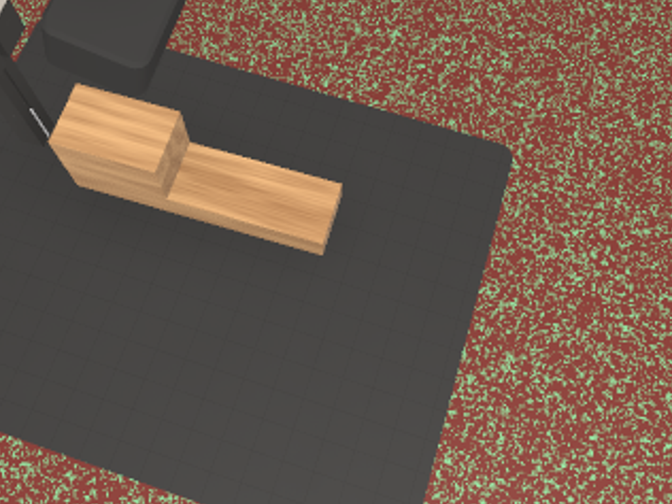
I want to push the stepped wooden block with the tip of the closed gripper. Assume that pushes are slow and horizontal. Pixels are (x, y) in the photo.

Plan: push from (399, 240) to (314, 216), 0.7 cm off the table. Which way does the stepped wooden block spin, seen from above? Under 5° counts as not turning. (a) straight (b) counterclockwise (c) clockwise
a
